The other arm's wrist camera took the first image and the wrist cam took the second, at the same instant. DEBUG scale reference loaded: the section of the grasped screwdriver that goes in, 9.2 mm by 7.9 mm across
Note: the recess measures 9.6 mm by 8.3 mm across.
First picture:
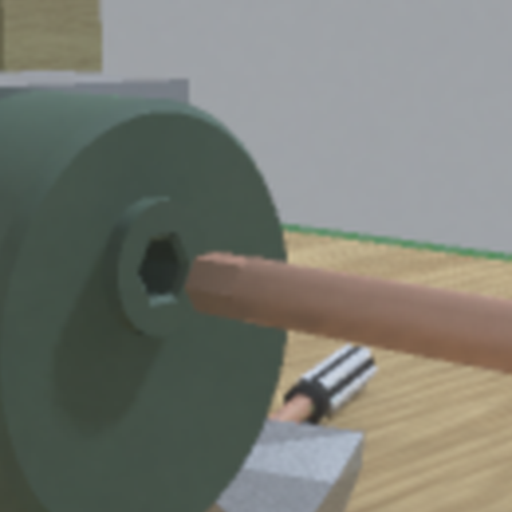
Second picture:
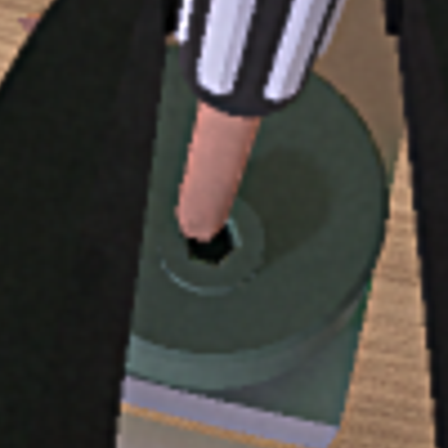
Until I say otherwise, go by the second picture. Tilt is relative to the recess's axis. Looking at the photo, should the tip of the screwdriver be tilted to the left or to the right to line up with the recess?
To the right.
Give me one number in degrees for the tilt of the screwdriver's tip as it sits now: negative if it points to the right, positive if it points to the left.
+5°
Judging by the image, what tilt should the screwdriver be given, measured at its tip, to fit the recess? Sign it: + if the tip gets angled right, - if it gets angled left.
5°
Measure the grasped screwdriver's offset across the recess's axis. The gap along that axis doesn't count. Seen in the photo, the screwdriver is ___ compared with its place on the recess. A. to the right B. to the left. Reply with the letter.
B
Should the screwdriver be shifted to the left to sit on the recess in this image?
No
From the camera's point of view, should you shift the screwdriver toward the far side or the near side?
The near side
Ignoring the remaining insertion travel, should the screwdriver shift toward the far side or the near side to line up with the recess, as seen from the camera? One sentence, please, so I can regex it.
It should shift toward the near side.
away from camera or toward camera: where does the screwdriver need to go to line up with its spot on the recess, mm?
toward camera, 2 mm
